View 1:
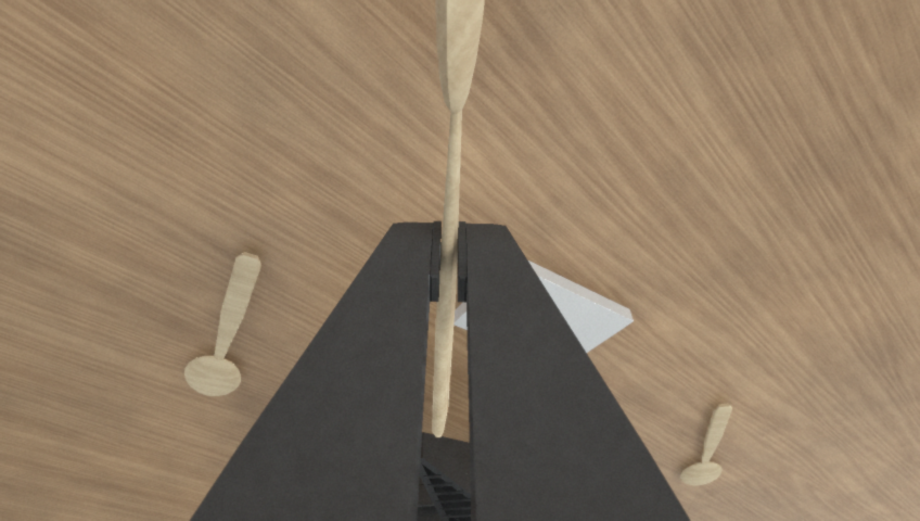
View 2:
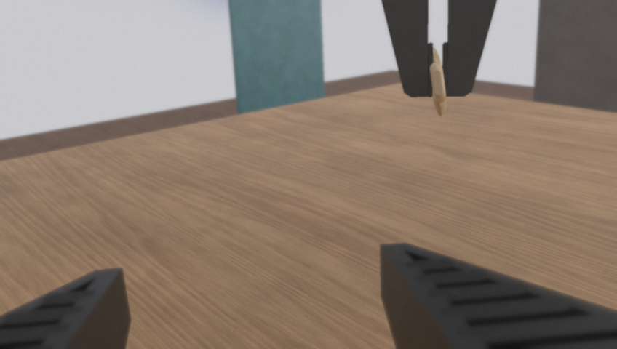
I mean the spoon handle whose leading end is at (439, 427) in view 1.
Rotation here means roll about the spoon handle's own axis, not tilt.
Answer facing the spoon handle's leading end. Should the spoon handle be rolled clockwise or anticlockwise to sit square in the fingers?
Clockwise
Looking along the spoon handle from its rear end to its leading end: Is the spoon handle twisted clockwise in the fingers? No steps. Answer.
Yes
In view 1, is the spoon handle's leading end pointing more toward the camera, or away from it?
Away
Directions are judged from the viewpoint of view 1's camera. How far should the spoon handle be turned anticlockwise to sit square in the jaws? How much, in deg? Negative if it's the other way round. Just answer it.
8
